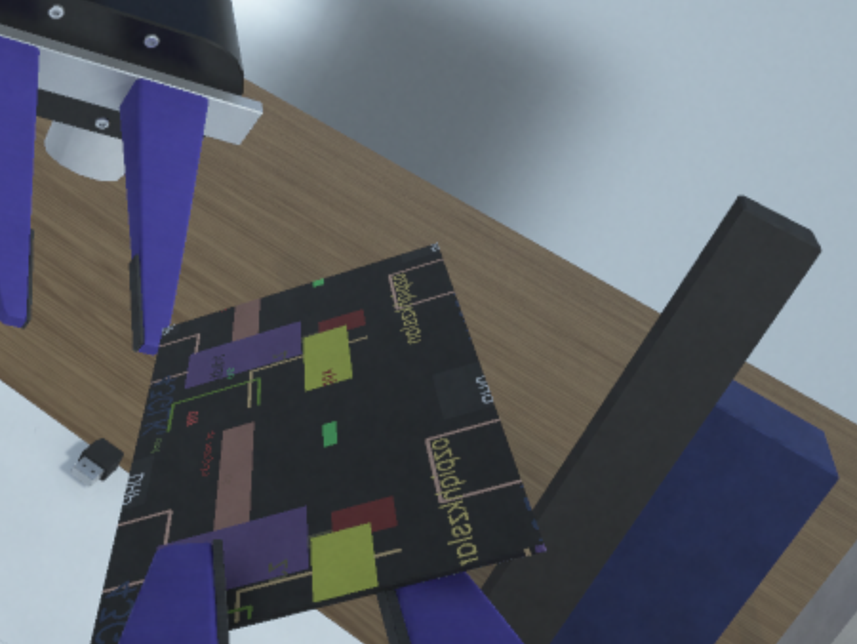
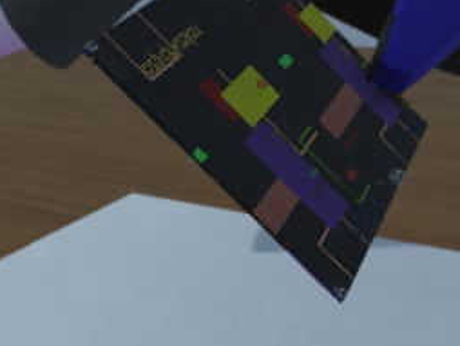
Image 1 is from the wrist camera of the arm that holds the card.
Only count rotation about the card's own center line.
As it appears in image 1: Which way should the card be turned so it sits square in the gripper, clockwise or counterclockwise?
Clockwise
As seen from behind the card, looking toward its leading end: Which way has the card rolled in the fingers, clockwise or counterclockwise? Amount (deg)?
17 degrees counterclockwise
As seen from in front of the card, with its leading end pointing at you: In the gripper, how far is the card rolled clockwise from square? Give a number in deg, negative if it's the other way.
17
